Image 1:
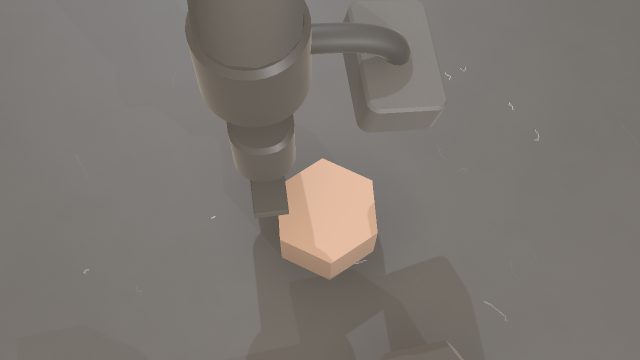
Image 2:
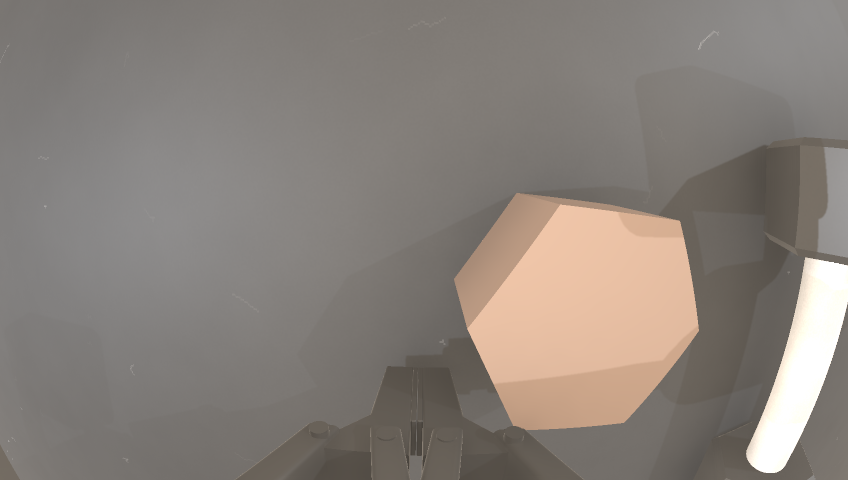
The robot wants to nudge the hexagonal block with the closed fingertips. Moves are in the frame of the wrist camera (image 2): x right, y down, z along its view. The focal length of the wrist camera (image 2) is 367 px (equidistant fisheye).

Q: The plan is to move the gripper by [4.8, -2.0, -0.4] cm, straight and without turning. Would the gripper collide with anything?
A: Yes

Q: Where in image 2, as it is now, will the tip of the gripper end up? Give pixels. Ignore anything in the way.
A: [573, 320]

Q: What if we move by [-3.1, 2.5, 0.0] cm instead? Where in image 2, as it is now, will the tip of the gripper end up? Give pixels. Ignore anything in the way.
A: [326, 447]
